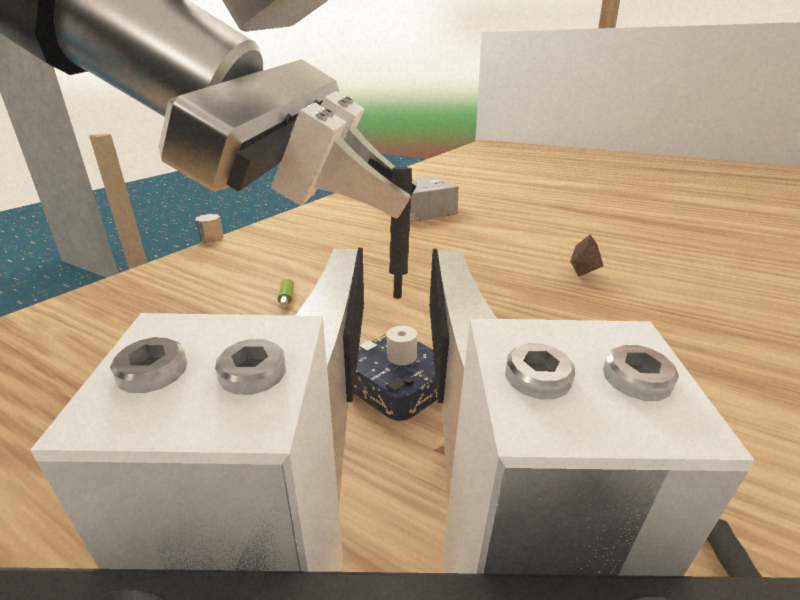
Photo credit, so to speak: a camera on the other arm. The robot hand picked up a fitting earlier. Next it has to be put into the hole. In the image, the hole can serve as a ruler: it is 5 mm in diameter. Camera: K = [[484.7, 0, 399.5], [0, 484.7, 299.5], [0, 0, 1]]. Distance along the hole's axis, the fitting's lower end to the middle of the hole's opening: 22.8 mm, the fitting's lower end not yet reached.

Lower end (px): (397,297)
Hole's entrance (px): (401,333)
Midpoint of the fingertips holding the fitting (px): (408,200)
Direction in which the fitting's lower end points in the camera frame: [-0.04, 0.93, 0.37]
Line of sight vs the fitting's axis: 68°
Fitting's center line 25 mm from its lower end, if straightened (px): (396,254)
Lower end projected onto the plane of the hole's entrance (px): (398,333)
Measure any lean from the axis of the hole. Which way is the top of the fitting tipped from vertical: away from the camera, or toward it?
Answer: away
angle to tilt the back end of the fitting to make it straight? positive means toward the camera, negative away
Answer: +6°
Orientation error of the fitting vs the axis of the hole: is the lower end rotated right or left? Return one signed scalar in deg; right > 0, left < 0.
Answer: -3
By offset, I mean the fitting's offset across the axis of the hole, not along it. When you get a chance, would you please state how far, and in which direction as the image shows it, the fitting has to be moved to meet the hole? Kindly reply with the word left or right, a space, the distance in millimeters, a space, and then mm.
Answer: right 2.1 mm
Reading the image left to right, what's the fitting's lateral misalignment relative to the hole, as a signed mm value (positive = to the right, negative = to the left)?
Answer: -2.1 mm
